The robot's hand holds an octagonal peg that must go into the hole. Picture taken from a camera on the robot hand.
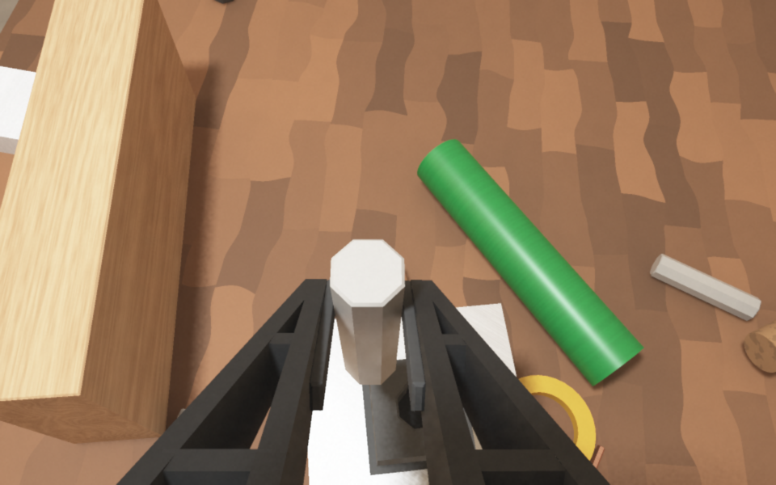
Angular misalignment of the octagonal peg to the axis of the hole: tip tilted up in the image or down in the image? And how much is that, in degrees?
Down, 1°

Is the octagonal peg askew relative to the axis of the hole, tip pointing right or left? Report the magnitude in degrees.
Right, 1°

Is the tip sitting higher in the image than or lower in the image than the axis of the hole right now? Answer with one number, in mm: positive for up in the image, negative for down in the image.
5

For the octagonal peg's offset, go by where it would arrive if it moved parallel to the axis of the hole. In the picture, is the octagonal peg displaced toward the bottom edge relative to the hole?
No

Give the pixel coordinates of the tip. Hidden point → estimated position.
x=370, y=360

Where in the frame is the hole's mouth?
x=420, y=404

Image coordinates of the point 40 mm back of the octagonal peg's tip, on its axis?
x=368, y=288

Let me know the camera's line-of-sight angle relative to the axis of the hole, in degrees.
12°

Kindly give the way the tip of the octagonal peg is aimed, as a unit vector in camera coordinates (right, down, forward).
[-0.02, 0.47, 0.88]

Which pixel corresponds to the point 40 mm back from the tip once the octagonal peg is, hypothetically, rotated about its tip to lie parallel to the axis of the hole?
x=372, y=291

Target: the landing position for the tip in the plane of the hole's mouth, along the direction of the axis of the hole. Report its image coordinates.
x=369, y=386

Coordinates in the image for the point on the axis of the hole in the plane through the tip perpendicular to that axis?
x=429, y=382
